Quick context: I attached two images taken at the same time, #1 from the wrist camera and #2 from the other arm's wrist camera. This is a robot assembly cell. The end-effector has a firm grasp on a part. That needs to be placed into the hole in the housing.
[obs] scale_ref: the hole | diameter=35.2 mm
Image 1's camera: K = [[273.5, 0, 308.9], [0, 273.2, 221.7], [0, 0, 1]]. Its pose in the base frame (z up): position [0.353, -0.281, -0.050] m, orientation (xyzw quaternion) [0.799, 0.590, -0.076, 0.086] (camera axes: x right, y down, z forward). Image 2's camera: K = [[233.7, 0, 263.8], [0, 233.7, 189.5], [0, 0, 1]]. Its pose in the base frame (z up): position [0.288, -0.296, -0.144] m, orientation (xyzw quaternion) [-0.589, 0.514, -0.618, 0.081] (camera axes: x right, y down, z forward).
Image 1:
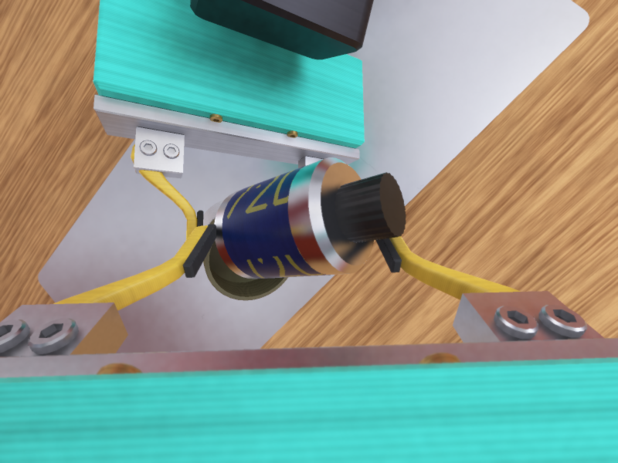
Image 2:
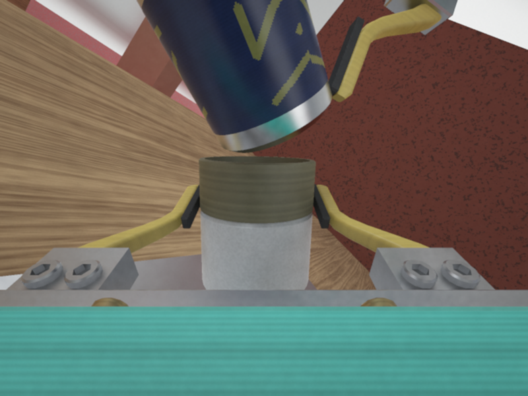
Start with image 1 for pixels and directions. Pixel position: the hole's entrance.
(253, 257)
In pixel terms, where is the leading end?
(250, 234)
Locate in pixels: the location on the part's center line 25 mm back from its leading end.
(302, 223)
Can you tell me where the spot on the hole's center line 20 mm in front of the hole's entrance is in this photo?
(267, 275)
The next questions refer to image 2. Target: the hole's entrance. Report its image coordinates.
(257, 158)
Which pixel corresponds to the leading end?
(275, 124)
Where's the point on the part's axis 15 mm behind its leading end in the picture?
(252, 69)
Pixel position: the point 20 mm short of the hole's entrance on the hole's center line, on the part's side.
(258, 96)
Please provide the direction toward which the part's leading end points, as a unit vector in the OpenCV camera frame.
[0.41, 0.76, 0.51]
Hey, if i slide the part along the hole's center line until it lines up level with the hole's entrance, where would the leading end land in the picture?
(274, 161)
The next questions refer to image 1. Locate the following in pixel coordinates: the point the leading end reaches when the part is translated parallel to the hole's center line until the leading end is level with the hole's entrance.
(244, 227)
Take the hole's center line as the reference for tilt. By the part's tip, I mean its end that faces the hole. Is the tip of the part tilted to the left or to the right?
The tip is tilted to the left.
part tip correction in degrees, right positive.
28
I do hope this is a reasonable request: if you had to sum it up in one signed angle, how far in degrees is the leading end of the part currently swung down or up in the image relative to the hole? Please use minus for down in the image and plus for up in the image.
-17°
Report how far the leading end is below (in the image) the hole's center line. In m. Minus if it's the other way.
-0.0131
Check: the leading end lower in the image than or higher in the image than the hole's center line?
higher
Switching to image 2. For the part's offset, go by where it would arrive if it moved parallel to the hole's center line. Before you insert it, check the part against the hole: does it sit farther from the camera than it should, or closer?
Closer
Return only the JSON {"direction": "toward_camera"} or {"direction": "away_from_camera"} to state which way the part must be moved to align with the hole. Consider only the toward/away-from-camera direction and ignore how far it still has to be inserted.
{"direction": "away_from_camera"}
